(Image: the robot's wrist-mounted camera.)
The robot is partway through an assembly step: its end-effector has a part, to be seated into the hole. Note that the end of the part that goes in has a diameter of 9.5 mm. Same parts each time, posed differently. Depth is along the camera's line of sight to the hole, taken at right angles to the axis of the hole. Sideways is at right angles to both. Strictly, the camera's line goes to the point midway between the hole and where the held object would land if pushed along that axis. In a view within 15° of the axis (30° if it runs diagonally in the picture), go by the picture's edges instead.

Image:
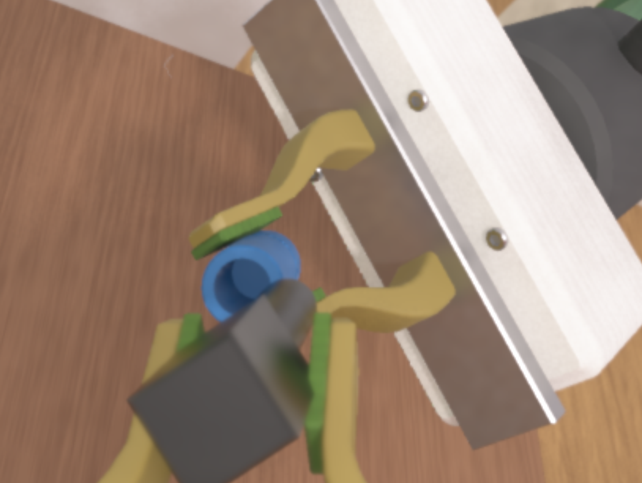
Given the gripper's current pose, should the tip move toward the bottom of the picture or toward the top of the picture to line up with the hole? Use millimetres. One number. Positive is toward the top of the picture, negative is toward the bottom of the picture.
1.3

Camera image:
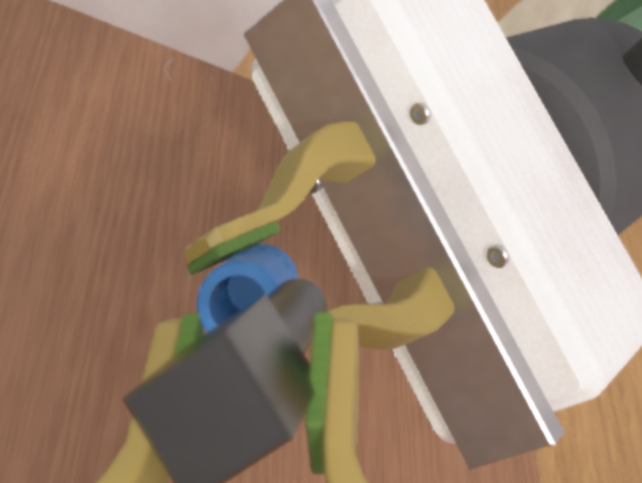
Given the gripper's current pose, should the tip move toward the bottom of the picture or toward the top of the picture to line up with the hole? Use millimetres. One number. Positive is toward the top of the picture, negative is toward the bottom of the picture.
-1.1

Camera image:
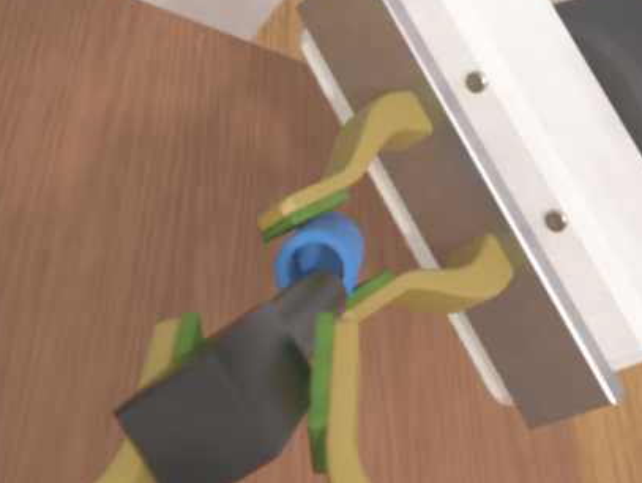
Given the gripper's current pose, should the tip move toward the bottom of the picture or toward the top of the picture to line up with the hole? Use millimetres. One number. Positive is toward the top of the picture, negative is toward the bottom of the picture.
2.2

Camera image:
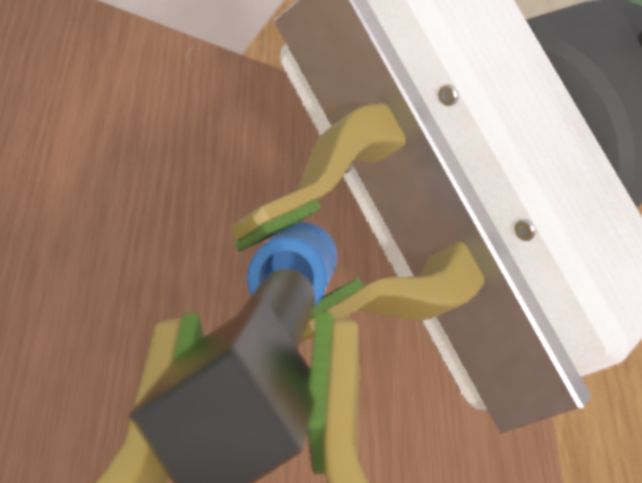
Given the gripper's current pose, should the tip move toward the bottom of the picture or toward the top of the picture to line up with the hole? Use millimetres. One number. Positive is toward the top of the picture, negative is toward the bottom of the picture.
0.1

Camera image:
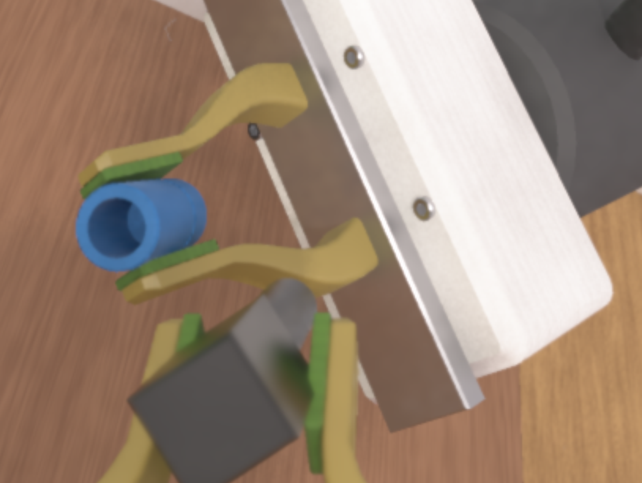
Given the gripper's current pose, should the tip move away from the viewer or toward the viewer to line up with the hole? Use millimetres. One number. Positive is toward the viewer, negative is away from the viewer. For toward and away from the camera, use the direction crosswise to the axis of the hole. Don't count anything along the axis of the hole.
-21.3

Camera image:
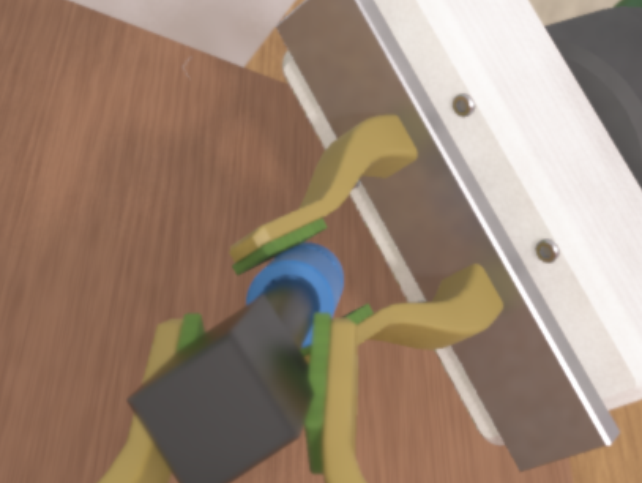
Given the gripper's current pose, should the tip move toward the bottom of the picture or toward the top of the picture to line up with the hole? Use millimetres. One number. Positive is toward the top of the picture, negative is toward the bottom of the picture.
0.0

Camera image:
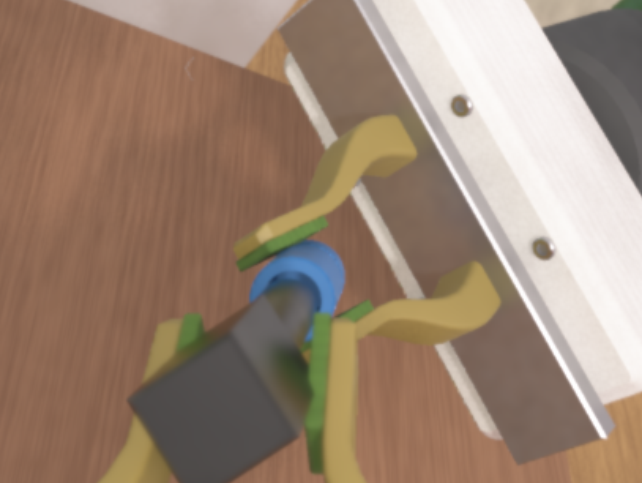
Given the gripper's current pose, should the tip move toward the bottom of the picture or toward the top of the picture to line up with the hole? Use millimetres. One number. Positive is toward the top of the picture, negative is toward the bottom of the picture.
0.1
